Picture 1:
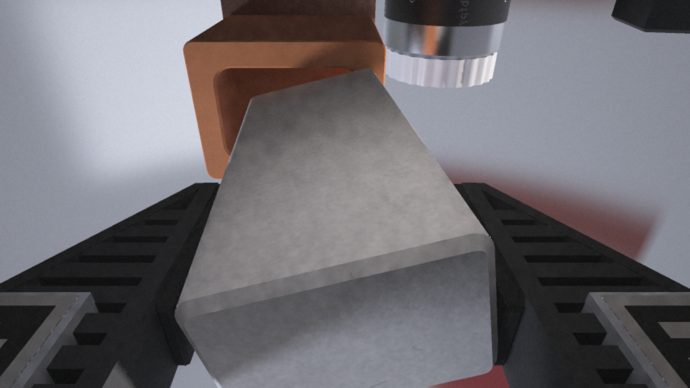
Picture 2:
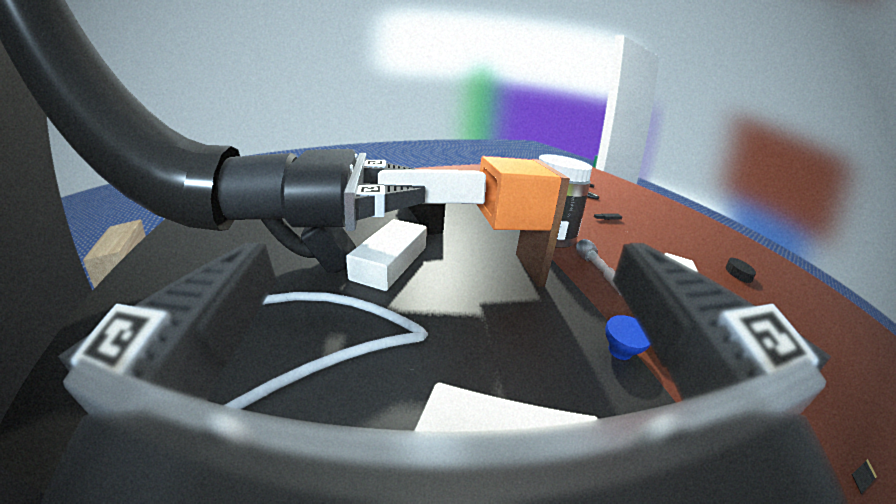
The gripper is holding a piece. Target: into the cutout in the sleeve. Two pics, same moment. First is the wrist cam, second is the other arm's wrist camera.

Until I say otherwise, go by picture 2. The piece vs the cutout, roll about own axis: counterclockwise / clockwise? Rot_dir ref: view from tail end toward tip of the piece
Counterclockwise
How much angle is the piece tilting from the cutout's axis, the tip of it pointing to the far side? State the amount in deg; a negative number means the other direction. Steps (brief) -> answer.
If it were straight, the piece would be seen about 74° from end-on
It's seen about 79° from end-on
Its tail end leans 79 - 74 = 5° to the far side, so its tip points to the near side
Answer: -5
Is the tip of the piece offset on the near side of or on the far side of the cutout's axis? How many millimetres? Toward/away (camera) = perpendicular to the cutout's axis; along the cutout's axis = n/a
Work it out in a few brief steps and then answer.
Picture 2: tip at (481, 186), cutout at (487, 190)
Picture 1: tip at (320, 120), cutout at (289, 116)
Let g be the gap along the axis, d the offset away from picture 2's camera, and s the offset downward in picture 2
s ≈ -2.8 mm
In picture 2 it looks 4.7 mm out along the axis: 0.96 g + 0.29 d = 4.7
In picture 1 it looks 8.2 mm across the axis (right is positive): 0.8 d - 0.6 s = 8.2
Solving: g = 2.4 mm, d = 8.1 mm
Answer: Far side, 8.1 mm
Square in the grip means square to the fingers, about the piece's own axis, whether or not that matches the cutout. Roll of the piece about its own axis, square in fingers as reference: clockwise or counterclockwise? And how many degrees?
Counterclockwise, 13 degrees
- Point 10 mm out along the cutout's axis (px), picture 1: (284, 131)
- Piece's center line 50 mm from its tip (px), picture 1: (335, 225)
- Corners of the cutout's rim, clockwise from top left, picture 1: (212, 68), (358, 68), (356, 159), (227, 159)
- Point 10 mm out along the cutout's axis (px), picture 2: (474, 190)
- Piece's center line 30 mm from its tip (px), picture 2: (440, 186)
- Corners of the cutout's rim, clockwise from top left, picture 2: (482, 166), (497, 181), (492, 217), (479, 199)
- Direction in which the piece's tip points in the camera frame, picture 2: [1.00, 0.00, 0.08]
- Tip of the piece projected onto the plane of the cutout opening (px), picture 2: (484, 187)
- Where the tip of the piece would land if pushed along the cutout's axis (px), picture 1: (320, 117)
